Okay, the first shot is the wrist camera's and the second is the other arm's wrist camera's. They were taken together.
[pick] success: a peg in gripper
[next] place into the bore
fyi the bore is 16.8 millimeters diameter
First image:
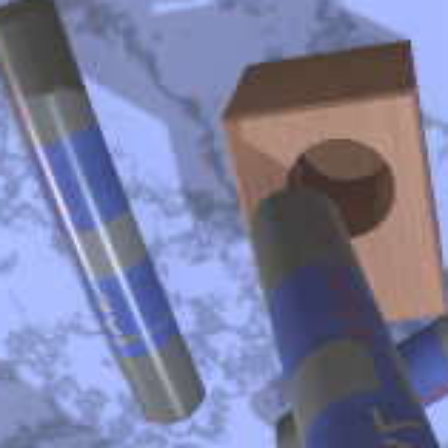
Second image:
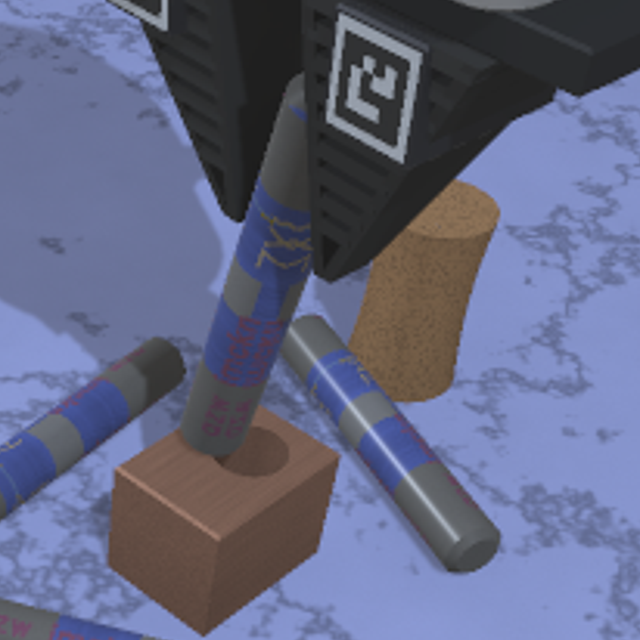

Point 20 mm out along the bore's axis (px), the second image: (263, 374)
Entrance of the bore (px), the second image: (250, 450)
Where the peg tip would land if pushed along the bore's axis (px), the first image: (293, 218)
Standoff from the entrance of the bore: 1.4 mm
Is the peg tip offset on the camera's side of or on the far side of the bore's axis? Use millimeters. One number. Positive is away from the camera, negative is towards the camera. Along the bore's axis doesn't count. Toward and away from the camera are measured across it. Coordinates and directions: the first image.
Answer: 6.0
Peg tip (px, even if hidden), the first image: (292, 222)
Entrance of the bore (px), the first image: (340, 189)
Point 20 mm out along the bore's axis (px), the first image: (334, 249)
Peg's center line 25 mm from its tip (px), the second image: (238, 357)
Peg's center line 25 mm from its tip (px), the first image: (321, 309)
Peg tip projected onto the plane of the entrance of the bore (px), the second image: (210, 439)
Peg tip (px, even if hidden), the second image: (211, 434)
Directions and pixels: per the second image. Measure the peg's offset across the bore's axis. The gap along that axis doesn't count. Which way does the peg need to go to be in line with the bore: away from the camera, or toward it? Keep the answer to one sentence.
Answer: It needs to go toward the camera.
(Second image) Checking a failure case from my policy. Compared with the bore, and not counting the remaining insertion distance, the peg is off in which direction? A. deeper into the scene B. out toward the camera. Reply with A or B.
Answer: A
